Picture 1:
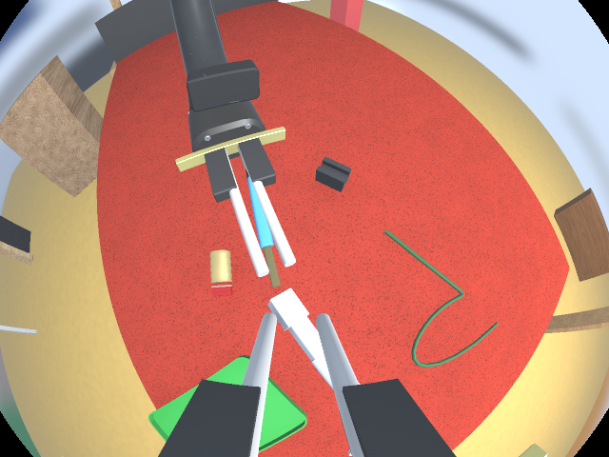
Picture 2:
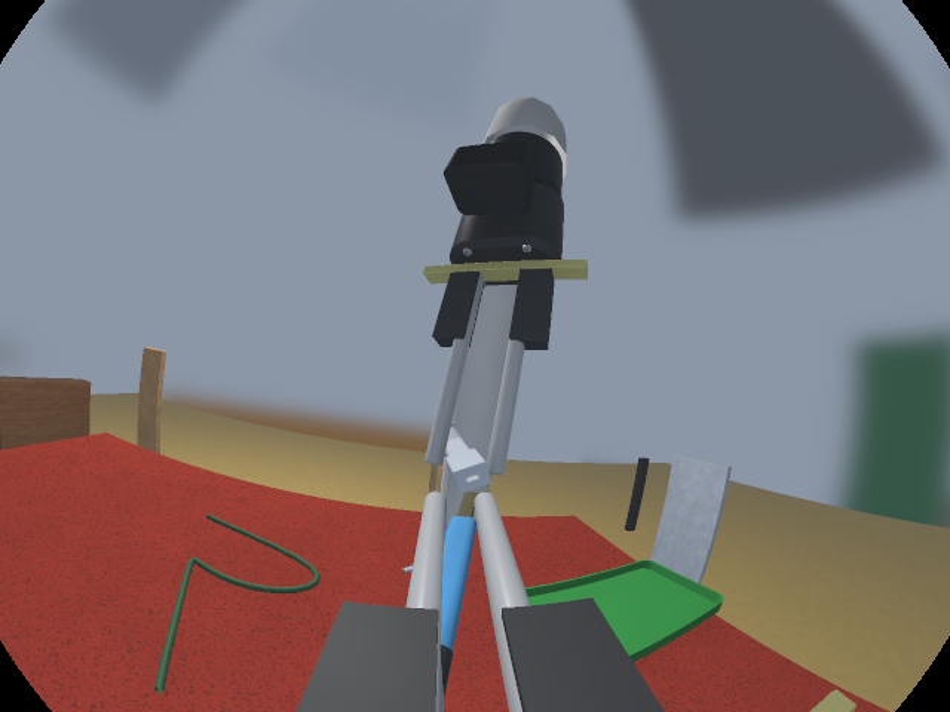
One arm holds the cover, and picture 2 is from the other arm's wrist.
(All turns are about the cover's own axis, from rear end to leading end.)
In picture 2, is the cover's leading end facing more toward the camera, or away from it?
toward
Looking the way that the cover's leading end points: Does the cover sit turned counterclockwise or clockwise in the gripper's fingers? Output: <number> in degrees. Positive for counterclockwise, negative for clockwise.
-16
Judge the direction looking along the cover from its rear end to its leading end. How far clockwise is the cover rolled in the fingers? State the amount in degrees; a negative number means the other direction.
16
